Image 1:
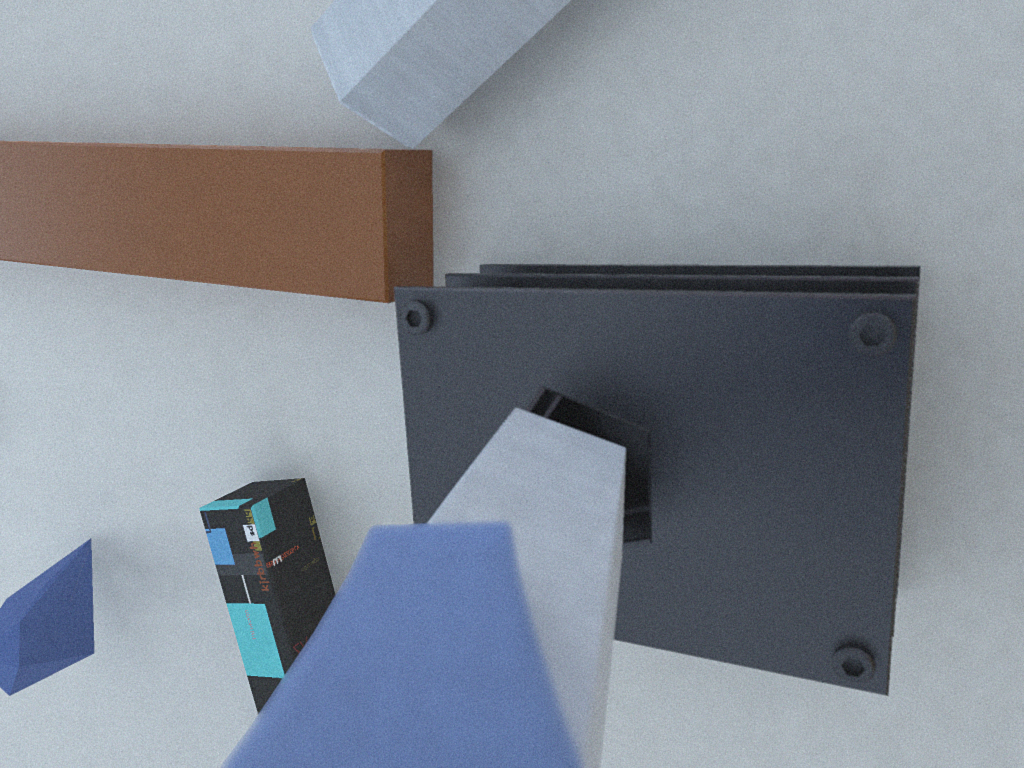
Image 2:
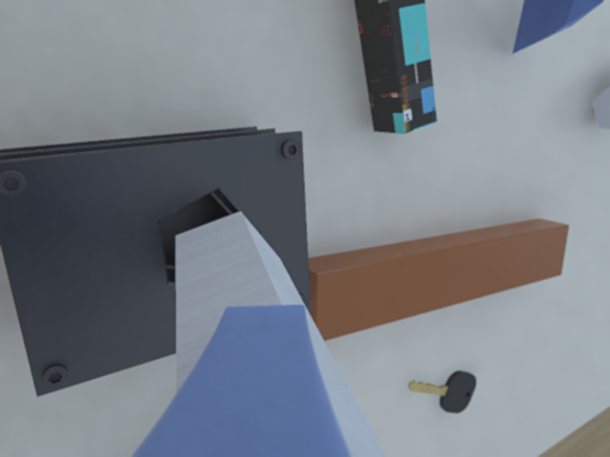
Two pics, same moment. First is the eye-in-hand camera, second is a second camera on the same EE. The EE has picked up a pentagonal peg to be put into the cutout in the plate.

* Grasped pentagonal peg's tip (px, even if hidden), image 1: (545, 496)
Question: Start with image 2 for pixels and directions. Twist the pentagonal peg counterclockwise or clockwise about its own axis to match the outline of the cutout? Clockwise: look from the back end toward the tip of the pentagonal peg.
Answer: Counterclockwise
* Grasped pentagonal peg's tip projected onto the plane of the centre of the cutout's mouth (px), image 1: (576, 469)
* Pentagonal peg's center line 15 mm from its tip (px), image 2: (230, 283)
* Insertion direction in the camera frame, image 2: [-0.51, -0.22, 0.83]
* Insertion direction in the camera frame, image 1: [0.43, -0.24, 0.87]
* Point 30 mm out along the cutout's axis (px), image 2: (248, 271)
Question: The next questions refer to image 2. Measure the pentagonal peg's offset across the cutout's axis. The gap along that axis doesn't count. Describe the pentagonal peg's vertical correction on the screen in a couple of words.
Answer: Move it up
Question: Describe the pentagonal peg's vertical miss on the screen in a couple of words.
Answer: Too far down
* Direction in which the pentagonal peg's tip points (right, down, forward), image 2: [-0.25, -0.32, 0.91]
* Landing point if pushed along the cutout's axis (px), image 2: (208, 249)
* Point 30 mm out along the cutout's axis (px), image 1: (500, 545)
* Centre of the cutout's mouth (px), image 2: (209, 242)
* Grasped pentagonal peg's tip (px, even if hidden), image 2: (224, 261)
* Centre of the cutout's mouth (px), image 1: (573, 478)
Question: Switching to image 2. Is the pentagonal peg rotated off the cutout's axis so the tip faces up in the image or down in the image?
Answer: Up
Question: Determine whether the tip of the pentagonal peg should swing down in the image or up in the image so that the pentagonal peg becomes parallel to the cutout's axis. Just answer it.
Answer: Down
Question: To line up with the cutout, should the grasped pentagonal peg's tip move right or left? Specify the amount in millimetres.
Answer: 1 mm right
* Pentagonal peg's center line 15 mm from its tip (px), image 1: (532, 528)
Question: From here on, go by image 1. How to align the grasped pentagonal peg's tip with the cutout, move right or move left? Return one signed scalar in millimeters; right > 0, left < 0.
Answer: -1
